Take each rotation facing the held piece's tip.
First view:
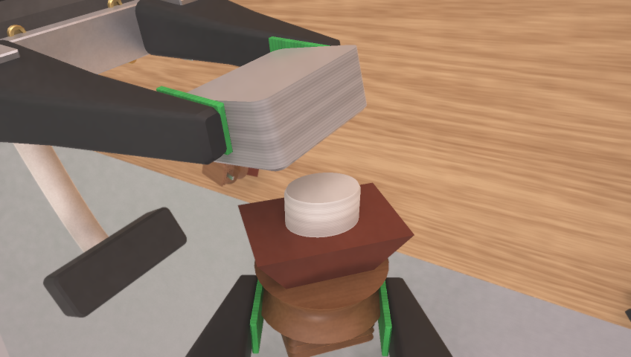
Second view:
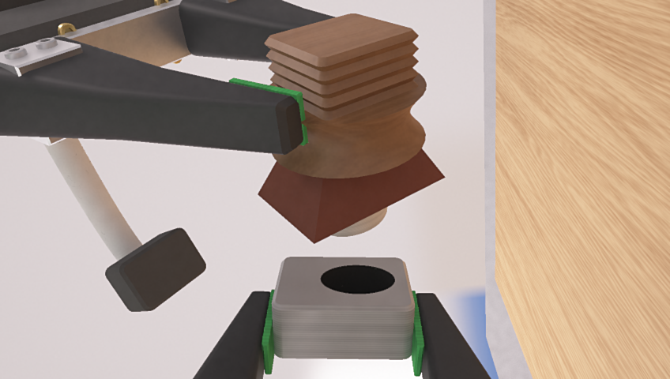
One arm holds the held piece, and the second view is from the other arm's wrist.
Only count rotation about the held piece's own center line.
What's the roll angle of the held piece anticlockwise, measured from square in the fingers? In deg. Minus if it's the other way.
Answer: 19

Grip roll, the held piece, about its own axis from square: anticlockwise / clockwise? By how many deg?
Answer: anticlockwise, 19 degrees
